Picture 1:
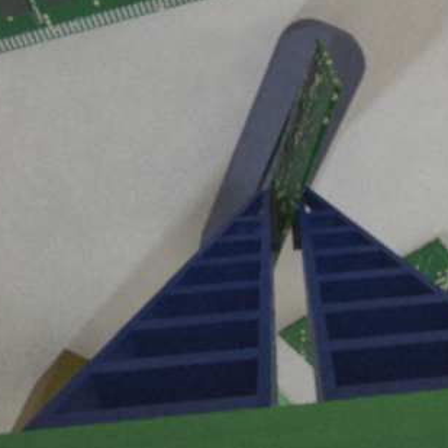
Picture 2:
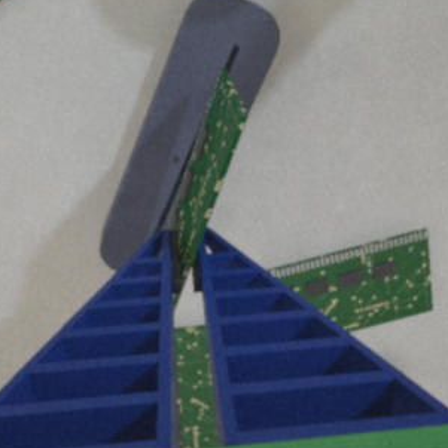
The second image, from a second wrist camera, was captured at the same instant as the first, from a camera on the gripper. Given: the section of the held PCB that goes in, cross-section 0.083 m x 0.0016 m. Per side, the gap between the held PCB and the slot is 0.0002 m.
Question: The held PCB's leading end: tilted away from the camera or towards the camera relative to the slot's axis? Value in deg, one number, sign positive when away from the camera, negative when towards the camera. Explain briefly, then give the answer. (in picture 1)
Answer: If it were straight, the held PCB would be seen about 28° from end-on
It's seen about 28° from end-on
Its rear end leans 28 - 28 = 0°
So: 0

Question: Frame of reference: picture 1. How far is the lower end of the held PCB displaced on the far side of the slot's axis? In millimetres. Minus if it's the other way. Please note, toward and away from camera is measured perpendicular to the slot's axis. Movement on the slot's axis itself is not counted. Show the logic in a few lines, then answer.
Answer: Picture 1: leading end at (278, 156), slot at (271, 159)
Picture 2: leading end at (181, 190), slot at (187, 162)
Let g be the gap along the axis, d the offset away from picture 1's camera, and s the offset to the right in picture 1
s ≈ 2.4 mm
In picture 1 it looks -0.8 mm out along the axis: 0.47 g + 0.88 d - 0.01 s = -0.8
In picture 2 it looks 8.5 mm out along the axis: 0.41 g - 0.9 d - 0.15 s = 8.5
Solving: g = 9.1 mm, d = -5.7 mm
So: -5.7

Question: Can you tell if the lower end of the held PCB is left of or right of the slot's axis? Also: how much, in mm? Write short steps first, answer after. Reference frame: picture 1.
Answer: Leading end at (278, 156), slot at (271, 159)
Gap along the axis ≈ 9.0 mm
Pushed straight in, it lands at (278, 144)
Its miss has a component of 6.8 px right
Scale that way ≈ 2.85 px/mm
Offset = 6.8 / 2.85 = 2.4 mm
So: 2.4 mm right

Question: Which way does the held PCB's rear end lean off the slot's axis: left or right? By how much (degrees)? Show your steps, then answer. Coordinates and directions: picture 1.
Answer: Leading end at (278, 156)
30 mm back along its center line: (282, 207)
If it were straight, that would be at (279, 207)
The difference has a component of 2.6 px right
At about 3.62 px/mm, that's 2.6 / 3.62 = 0.7 mm
Its rear end leans asin(0.7 / 30) = 1° that way, so its leading end points left
So: 1° right

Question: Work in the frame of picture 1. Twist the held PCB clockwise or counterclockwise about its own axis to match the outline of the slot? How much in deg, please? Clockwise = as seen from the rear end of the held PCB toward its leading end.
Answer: 4° clockwise

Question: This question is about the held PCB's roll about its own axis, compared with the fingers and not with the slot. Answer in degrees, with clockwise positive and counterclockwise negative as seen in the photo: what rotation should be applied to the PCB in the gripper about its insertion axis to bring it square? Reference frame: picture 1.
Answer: -21°
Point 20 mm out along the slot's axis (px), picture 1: (271, 189)
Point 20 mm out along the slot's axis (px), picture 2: (191, 189)
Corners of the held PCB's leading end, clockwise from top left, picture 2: (218, 74), (223, 75), (150, 287), (146, 286)
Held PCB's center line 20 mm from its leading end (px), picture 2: (183, 222)
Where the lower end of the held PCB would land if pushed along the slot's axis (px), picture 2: (179, 178)

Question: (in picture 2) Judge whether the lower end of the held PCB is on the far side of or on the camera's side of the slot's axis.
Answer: Far side

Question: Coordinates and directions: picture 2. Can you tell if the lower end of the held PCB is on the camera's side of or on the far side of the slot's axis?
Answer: Far side

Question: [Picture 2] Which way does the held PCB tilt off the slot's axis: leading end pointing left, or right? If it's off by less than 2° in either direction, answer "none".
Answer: none

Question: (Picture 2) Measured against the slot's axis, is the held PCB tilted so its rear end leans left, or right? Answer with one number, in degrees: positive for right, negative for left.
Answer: -1
